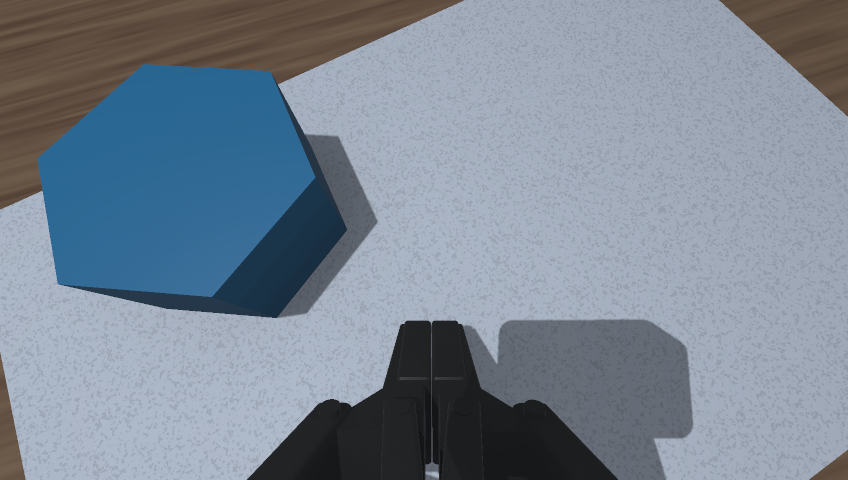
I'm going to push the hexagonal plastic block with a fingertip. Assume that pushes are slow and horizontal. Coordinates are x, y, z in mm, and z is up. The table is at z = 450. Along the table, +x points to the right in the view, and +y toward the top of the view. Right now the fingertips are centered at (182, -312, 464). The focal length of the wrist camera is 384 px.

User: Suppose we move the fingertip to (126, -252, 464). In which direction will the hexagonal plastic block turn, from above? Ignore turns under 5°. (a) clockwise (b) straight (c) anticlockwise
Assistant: c

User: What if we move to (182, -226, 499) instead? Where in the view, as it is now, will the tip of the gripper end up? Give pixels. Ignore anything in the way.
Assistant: (429, 63)
